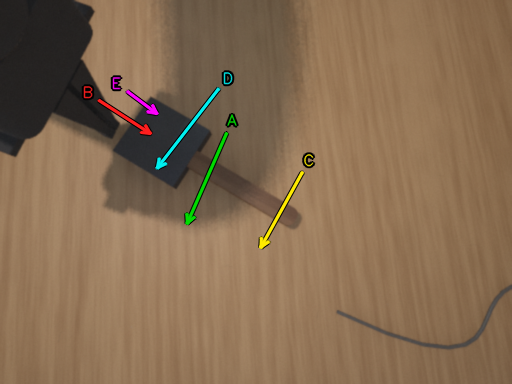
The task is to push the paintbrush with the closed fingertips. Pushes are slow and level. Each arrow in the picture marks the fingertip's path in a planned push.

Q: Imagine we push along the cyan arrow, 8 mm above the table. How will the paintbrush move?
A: It slides, and turns counterclockwise by about 35° (seen from above).
